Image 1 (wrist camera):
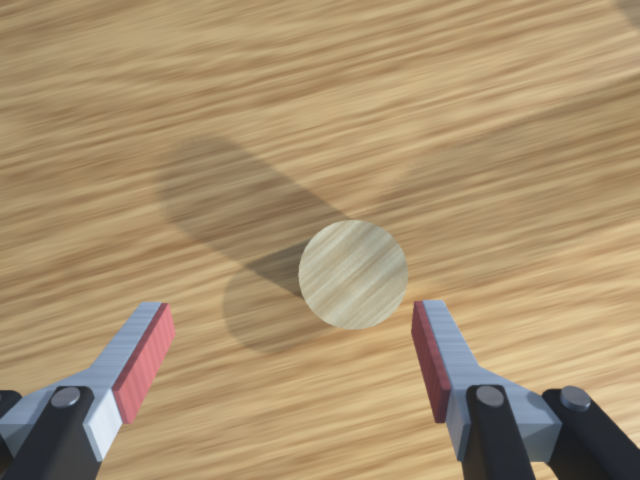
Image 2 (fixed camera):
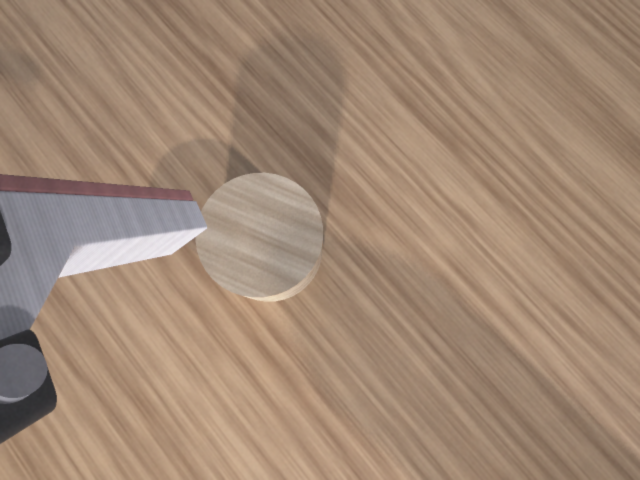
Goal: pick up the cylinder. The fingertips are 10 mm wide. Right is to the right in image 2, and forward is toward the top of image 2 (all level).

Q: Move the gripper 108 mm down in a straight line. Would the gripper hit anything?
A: Yes.
